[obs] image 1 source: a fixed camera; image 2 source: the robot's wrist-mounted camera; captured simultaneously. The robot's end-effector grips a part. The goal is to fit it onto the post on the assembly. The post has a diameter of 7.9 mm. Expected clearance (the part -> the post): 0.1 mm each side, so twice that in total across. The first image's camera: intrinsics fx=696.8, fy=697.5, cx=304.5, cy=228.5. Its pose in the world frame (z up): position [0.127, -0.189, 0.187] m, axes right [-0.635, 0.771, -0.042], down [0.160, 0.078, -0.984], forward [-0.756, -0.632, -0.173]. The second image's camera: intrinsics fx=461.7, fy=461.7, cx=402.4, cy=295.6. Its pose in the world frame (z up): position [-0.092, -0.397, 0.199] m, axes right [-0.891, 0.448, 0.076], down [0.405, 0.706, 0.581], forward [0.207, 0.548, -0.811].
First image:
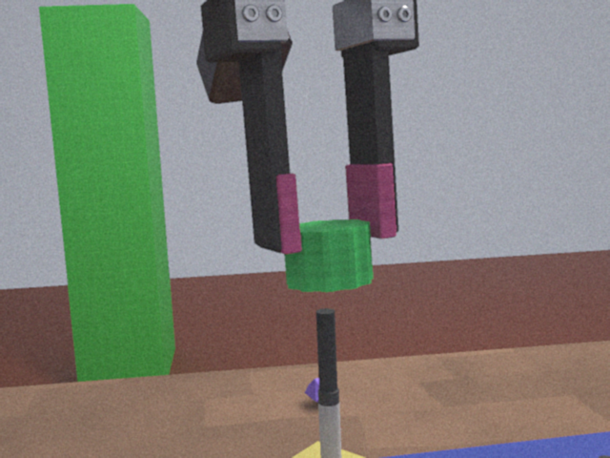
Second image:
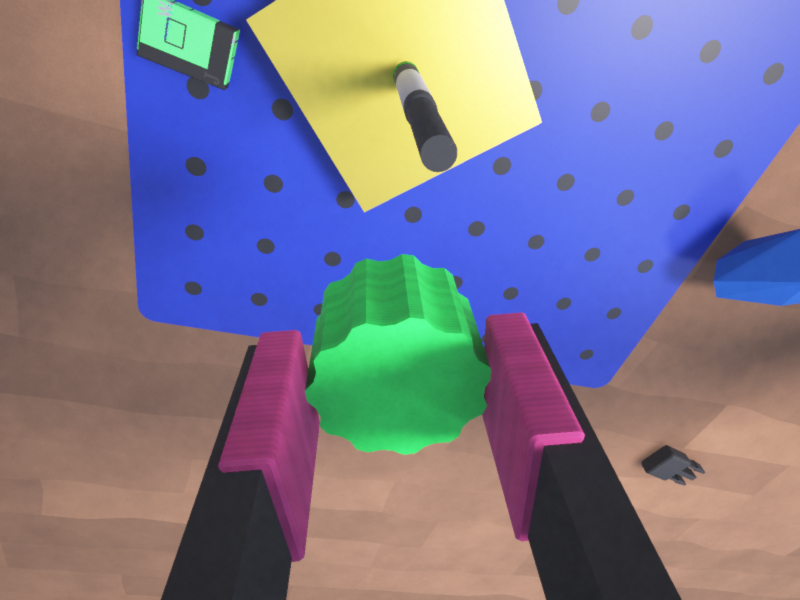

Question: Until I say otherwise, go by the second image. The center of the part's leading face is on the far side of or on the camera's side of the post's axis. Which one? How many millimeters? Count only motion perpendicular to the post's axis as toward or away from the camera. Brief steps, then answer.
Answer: The second image: leading end at [394, 321], post at [439, 154]
The first image: leading end at [329, 282], post at [325, 311]
Let g be the gap along the axis, d the offset away from the second image's camera, and s the offset to the right in the second image
s ≈ -16.4 mm
In the second image it looks 26.9 mm out along the axis: 0.35 g + 0.91 d + 0.22 s = 26.9
In the first image it looks 10.5 mm out along the axis: 0.96 g - 0.23 d + 0.17 s = 10.5
Solving: g = 20.0 mm, d = 25.8 mm
=> far side, 25.8 mm

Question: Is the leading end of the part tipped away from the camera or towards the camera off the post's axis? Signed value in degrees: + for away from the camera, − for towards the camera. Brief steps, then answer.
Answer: If it were straight, the part would be seen about 39° from end-on
It's seen about 36° from end-on
Its tail end leans 39 - 36 = 3° towards the camera, so its leading end points away from the camera
=> 3
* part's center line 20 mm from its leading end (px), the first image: [325, 228]
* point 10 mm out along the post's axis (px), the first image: [324, 287]
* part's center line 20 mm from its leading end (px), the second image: [399, 389]
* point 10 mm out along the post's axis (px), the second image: [446, 171]
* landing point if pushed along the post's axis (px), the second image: [389, 270]
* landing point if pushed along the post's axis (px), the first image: [331, 334]
